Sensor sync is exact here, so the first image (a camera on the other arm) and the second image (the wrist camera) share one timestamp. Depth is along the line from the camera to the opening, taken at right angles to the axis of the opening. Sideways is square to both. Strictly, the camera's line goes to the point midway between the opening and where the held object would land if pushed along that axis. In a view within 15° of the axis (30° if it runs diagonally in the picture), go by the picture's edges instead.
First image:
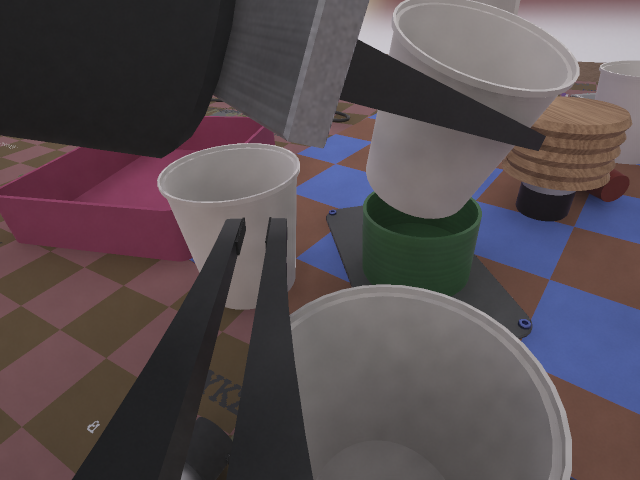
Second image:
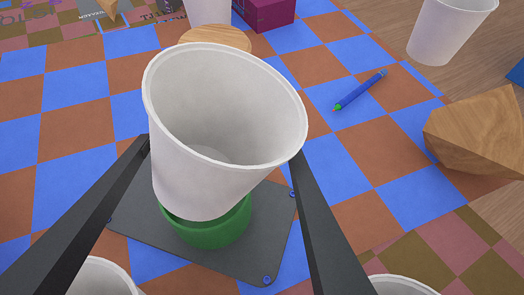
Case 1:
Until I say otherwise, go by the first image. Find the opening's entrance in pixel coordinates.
(420, 207)

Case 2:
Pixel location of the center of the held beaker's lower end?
(416, 179)

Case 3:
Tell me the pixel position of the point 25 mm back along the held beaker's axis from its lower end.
(438, 134)

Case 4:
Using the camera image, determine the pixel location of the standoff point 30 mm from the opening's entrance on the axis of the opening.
(427, 147)

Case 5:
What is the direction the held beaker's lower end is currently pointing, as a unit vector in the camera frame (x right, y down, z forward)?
[-0.16, 0.61, 0.78]

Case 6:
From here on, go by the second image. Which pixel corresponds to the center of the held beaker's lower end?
(199, 179)

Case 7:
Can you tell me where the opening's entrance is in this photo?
(204, 185)

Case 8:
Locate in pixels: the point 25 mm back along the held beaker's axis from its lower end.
(209, 154)

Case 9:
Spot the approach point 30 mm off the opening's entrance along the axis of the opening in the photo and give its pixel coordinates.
(195, 158)

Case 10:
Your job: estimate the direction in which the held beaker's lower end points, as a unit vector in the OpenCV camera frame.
[-0.38, 0.57, 0.73]

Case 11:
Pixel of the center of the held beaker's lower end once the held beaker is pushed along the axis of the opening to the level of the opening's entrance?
(203, 192)

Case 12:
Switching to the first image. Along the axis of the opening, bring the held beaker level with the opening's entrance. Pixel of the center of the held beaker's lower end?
(413, 209)

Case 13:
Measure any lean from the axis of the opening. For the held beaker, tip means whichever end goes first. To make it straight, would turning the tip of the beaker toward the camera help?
Yes

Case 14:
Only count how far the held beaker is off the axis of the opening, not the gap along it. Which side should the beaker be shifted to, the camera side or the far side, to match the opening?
The far side, 3.0 mm.

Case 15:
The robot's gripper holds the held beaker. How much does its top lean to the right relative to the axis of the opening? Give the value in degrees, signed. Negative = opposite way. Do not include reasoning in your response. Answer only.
16
